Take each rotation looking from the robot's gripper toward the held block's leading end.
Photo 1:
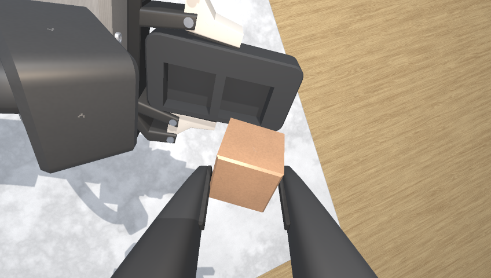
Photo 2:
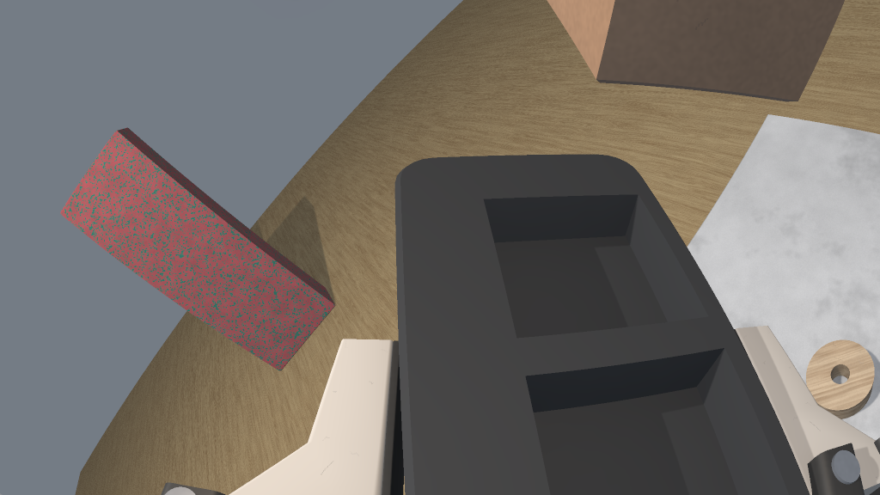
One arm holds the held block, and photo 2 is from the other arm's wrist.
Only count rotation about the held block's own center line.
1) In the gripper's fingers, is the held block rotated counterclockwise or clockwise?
clockwise

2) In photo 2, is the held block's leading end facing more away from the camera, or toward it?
away
